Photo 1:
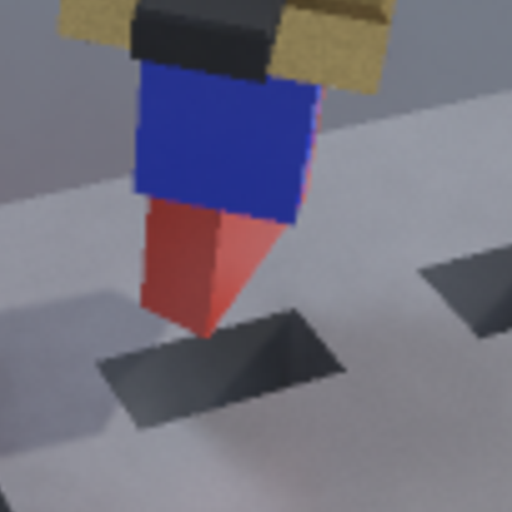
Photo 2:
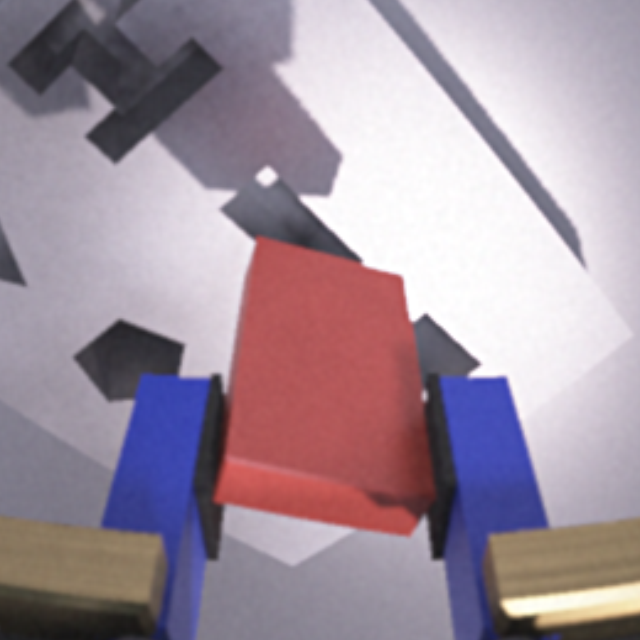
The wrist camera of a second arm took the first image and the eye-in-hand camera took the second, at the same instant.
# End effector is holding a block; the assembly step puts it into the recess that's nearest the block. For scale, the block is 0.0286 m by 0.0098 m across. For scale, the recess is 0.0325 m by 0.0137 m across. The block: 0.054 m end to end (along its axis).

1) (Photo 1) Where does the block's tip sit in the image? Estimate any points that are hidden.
(225, 253)
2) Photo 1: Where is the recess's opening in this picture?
(221, 366)
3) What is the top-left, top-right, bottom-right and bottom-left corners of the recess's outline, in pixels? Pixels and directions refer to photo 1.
(93, 362), (295, 307), (347, 371), (139, 431)
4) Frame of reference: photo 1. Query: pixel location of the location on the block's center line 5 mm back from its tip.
(228, 229)
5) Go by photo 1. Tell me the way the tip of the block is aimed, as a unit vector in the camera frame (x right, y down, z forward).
[-0.01, 0.73, 0.68]
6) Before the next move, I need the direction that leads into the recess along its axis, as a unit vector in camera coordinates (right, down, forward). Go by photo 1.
[-0.08, 0.83, 0.55]
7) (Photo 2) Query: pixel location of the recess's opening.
(294, 236)
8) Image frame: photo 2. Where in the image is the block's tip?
(324, 275)
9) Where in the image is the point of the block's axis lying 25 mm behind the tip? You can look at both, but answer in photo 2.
(323, 362)
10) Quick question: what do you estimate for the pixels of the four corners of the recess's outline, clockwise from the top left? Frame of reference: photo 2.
(217, 209), (267, 166), (366, 261), (318, 298)
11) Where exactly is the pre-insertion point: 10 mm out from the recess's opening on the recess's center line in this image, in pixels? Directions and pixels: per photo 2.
(302, 264)
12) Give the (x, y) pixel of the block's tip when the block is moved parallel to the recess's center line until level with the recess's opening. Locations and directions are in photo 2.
(308, 225)
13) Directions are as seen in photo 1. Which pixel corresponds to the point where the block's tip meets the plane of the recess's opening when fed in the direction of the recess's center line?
(208, 348)
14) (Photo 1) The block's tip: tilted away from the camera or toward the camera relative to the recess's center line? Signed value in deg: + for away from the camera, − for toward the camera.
10
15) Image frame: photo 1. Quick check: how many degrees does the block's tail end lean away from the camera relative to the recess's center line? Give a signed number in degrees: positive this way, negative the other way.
-10
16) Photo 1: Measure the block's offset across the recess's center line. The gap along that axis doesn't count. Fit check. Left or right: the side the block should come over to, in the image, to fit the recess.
Right
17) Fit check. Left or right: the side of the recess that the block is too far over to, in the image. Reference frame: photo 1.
Left
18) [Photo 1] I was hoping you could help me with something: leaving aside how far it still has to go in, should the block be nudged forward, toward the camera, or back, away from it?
forward
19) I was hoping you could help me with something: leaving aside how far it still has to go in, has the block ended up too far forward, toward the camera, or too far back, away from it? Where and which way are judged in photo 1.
back
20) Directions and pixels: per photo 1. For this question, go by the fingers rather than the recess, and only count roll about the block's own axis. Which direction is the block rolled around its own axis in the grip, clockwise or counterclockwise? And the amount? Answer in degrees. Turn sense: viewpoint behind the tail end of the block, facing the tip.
17° clockwise
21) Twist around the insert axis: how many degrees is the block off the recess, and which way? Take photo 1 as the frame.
33°, counterclockwise
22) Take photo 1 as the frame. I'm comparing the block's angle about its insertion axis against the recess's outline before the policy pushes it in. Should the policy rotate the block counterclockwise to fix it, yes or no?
No.
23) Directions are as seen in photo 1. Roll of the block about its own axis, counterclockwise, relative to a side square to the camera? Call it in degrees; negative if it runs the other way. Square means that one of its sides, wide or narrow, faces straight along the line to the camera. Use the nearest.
-23
